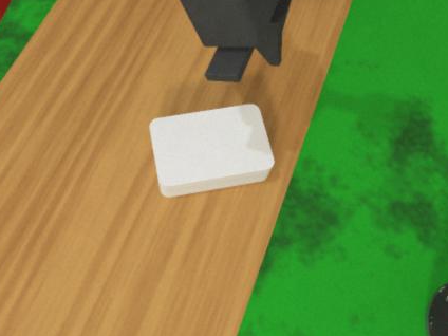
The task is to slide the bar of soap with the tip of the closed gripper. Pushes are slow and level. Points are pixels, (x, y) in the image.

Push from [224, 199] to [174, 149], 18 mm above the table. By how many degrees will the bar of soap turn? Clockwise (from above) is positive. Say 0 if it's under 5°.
37
